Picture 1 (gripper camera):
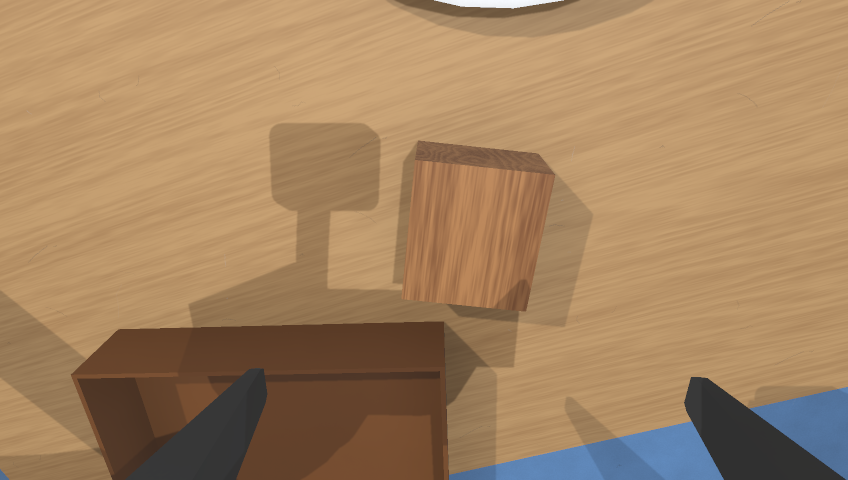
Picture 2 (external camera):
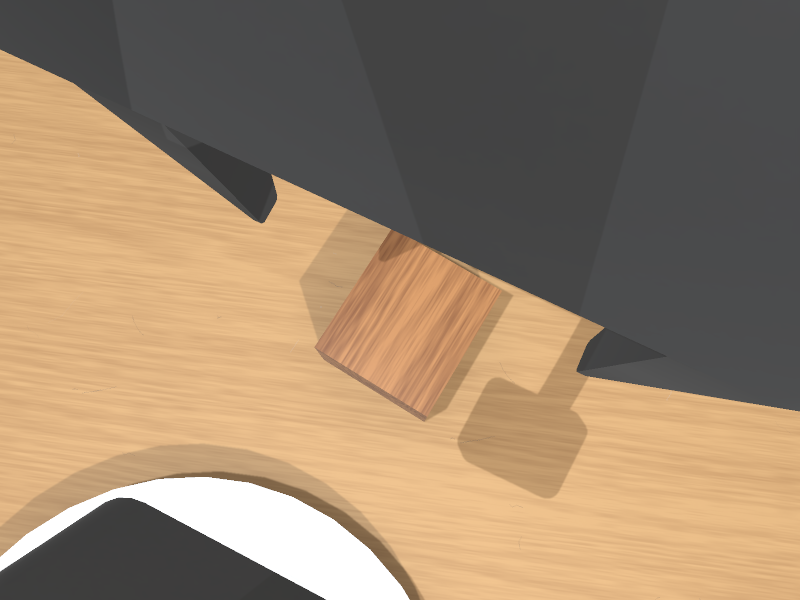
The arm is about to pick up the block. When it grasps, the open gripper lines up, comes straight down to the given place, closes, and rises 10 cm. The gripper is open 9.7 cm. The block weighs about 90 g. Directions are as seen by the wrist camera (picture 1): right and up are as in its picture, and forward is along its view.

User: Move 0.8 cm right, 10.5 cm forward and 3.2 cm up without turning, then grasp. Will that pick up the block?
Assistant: No

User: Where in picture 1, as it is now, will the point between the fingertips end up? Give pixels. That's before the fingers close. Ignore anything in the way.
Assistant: (469, 242)

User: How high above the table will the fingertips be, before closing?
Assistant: 4.0 cm
